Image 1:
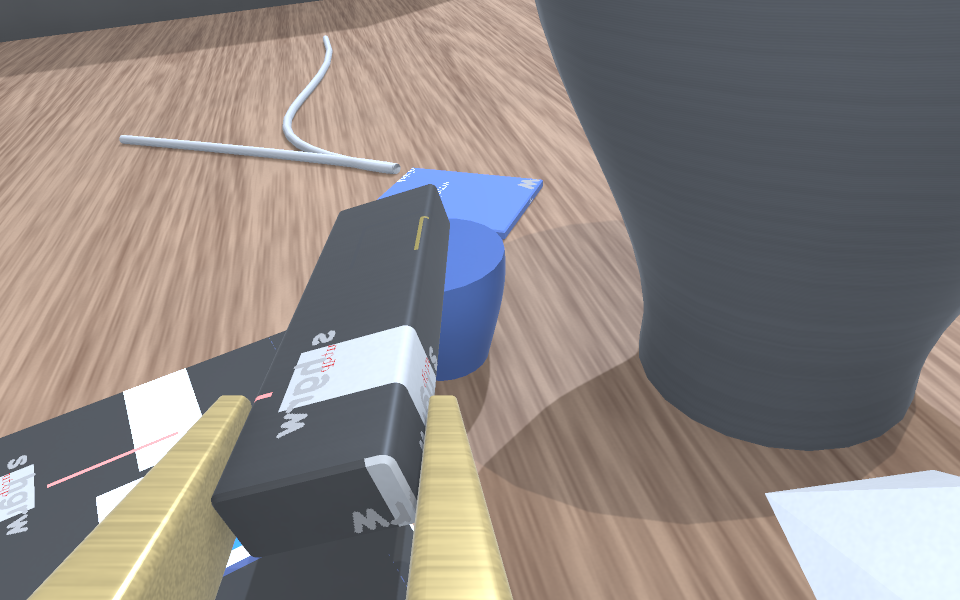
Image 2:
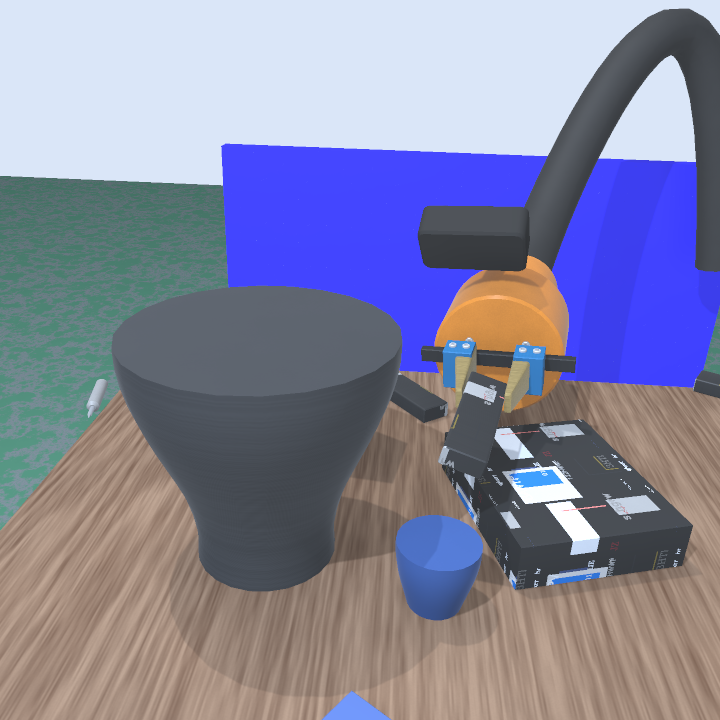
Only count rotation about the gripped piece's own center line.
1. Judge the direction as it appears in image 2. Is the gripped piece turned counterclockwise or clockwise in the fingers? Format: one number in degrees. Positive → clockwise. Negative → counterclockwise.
+18
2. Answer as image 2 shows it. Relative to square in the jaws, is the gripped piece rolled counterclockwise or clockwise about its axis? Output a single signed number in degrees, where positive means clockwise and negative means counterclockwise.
+18
